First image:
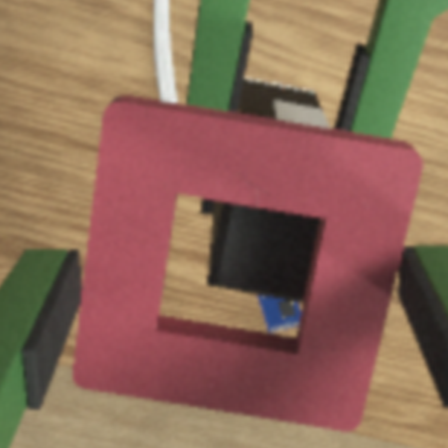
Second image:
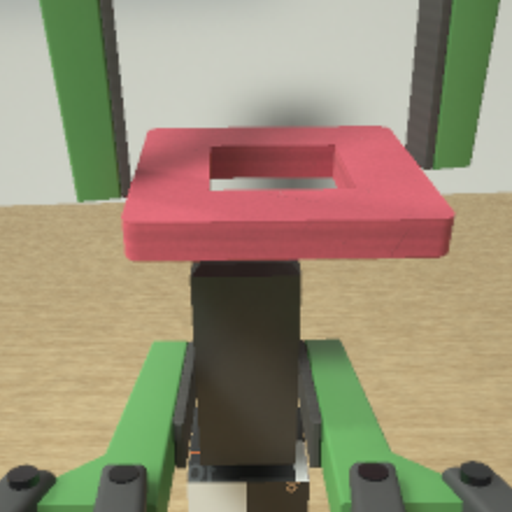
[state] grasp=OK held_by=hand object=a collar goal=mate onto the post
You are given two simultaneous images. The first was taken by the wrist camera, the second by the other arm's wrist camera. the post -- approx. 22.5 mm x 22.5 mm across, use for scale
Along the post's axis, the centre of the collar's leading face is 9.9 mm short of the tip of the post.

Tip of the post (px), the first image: [270, 249]
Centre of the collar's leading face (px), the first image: [239, 261]
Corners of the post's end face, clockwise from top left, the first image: [234, 198], [326, 215], [305, 298], [217, 282]
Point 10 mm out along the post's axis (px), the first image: [272, 268]
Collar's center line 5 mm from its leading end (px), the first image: [239, 271]
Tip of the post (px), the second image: [245, 244]
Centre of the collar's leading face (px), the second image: [276, 200]
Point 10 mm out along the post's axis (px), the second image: [244, 200]
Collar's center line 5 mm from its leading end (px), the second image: [277, 177]
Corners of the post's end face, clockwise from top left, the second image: [204, 229], [286, 227], [291, 262], [199, 264]
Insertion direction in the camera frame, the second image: [0.02, 0.86, 0.50]
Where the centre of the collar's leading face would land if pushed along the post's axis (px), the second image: [275, 244]
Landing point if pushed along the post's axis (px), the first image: [239, 242]
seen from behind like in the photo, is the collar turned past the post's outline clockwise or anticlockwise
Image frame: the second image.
anticlockwise
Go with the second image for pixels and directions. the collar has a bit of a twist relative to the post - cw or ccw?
ccw
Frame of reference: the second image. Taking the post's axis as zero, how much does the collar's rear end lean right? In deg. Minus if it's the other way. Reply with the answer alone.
+1
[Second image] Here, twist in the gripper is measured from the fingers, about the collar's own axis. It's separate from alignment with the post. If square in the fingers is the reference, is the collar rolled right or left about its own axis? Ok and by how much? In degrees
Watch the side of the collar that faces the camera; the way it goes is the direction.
Left, 10°
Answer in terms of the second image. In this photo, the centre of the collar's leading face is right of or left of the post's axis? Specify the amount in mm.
Right, 6.5 mm
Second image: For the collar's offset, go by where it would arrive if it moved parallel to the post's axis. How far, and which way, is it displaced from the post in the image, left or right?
6.5 mm right
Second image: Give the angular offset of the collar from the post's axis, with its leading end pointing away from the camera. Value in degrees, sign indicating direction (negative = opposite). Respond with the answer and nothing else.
+1
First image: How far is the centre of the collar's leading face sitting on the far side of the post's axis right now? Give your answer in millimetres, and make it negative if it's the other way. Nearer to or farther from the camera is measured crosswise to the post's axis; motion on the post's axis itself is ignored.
-1.7
